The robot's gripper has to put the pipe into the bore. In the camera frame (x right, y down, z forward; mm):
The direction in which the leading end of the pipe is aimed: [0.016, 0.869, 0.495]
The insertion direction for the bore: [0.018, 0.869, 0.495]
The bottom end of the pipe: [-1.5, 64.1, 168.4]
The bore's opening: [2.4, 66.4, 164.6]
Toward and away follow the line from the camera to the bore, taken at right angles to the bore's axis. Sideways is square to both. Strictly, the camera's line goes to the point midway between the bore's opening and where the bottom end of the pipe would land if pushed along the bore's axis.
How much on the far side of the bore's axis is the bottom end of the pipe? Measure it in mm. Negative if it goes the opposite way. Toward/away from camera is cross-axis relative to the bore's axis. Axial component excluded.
4.5
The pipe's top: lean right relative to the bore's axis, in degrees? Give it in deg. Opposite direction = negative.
0.1
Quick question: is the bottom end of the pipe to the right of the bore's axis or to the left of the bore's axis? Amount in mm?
Left, 3.9 mm
